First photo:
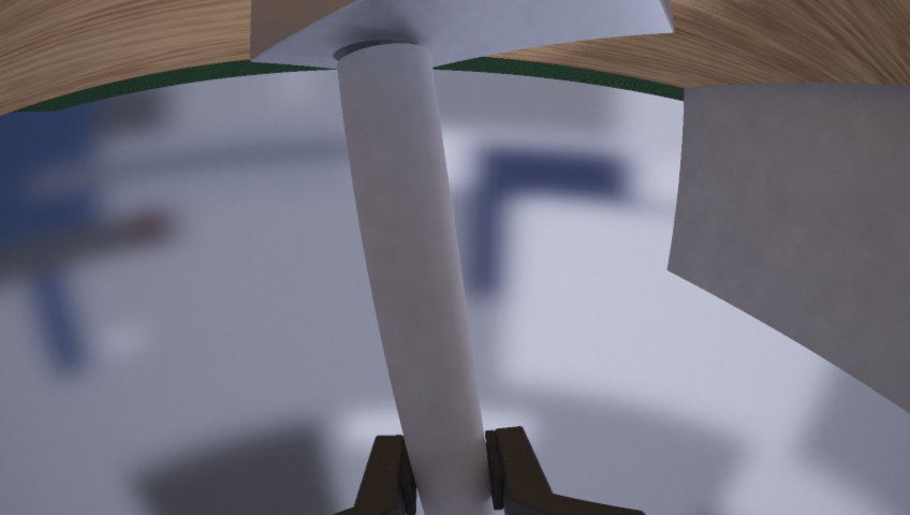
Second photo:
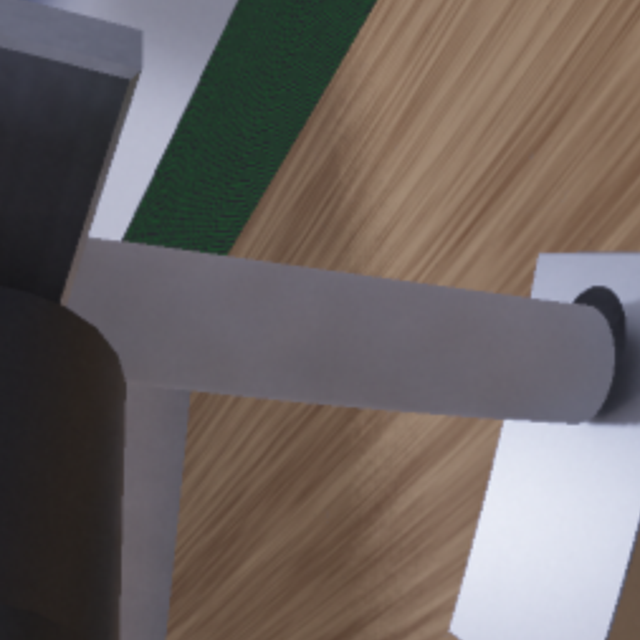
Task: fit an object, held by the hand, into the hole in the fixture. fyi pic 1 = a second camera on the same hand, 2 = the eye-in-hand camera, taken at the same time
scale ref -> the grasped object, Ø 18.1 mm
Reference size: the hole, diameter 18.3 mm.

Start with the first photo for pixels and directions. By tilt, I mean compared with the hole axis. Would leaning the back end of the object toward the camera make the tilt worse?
Yes

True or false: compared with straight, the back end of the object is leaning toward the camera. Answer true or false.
true

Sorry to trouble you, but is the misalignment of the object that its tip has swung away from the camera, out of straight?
Yes

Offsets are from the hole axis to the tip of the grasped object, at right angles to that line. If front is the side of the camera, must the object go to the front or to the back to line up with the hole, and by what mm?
To the back, 3.9 mm.

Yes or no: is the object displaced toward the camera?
Yes

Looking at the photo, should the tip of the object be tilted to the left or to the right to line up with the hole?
To the right.

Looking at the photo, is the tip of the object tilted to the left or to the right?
To the left.

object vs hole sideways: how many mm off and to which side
1.1 mm, right

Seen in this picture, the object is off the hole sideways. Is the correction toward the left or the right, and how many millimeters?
Toward the left, 1.1 mm

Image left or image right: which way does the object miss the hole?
Image right
